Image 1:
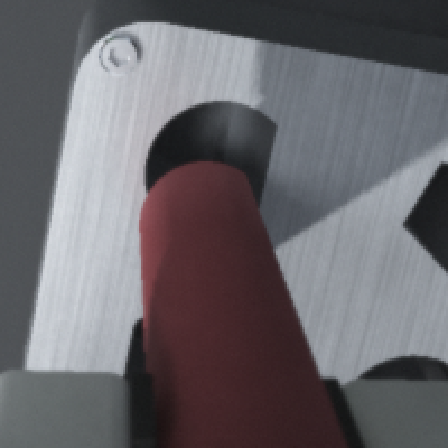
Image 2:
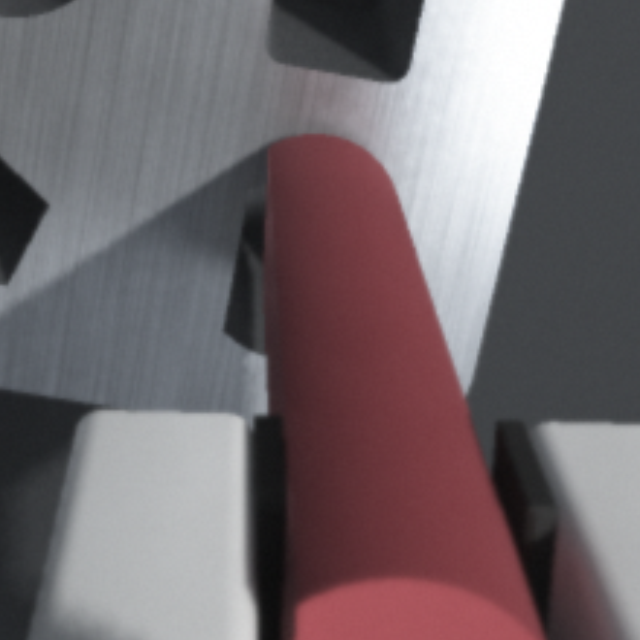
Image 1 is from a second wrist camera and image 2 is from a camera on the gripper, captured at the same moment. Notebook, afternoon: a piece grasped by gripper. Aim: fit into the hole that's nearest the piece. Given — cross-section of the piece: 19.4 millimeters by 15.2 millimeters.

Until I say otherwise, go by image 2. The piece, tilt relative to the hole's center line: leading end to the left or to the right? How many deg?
1° left

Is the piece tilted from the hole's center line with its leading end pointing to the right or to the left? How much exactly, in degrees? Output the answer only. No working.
1° left

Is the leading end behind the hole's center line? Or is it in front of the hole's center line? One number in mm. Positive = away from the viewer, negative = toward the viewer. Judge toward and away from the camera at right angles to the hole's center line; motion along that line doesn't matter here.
-7

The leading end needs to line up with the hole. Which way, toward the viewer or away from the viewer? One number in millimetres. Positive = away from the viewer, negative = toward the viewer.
7

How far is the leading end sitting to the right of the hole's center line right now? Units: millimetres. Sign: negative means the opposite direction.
3

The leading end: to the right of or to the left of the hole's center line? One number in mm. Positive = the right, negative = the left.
3

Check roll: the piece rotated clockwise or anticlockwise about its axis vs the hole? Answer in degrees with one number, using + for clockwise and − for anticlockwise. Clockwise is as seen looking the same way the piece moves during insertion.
-8

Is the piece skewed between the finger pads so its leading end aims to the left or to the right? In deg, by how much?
0°
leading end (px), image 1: [204, 225]
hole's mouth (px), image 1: [219, 174]
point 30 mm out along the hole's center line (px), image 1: [242, 238]
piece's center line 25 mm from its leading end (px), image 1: [217, 283]
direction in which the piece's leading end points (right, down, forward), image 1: [-0.05, -0.29, 0.95]
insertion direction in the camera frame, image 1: [-0.07, -0.30, 0.95]
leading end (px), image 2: [314, 217]
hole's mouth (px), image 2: [294, 271]
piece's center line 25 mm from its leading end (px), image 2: [325, 292]
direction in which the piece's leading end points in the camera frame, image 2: [-0.05, -0.29, 0.95]
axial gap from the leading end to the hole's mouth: 2 mm
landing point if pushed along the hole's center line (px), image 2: [314, 212]
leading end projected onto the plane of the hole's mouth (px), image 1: [203, 221]
